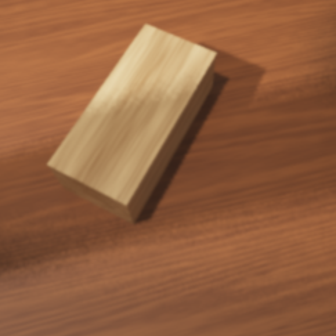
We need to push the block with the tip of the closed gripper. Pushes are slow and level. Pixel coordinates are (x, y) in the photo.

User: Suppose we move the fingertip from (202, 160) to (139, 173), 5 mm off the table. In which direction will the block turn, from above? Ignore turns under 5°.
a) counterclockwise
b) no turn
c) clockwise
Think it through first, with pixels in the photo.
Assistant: In the photo, it goes mostly left.
The center of mass is at (139, 121). Projected to the push's height, it's at (141, 130).
The push's line passes below the center of mass.
Pushing left, below the center of mass, turns it clockwise.
Answer: c
